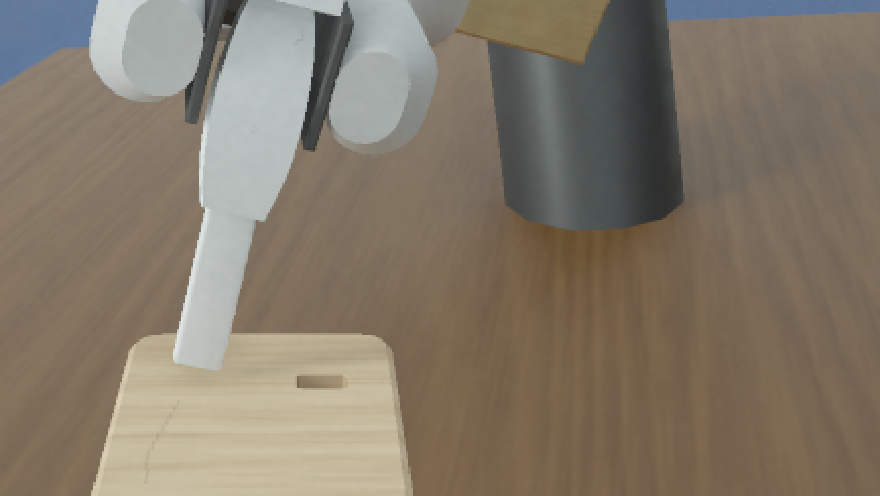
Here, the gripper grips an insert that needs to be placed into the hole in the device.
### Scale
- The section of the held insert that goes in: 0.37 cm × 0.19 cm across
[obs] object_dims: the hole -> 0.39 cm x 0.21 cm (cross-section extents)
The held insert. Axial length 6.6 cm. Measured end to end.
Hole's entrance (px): (321, 381)
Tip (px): (196, 363)
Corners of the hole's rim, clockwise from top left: (296, 374), (347, 374), (348, 388), (296, 388)
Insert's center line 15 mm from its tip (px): (240, 173)
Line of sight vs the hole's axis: 61°
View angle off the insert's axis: 74°
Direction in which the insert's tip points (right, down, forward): [-0.24, 0.94, 0.26]
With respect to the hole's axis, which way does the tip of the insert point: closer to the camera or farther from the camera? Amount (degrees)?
13° closer
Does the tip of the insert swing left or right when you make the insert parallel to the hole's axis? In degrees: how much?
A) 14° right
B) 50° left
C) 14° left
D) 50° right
A
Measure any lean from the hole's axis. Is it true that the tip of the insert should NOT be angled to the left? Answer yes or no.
yes
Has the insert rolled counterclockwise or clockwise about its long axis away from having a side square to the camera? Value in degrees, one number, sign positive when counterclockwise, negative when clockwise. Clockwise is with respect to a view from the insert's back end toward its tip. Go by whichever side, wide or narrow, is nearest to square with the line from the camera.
7
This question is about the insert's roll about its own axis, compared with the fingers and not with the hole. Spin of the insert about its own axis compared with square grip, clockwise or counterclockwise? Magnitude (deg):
0°
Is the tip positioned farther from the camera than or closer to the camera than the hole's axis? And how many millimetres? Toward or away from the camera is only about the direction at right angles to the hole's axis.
1 mm farther
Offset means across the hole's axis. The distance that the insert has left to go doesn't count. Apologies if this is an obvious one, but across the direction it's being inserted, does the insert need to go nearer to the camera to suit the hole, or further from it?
nearer
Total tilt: 19°
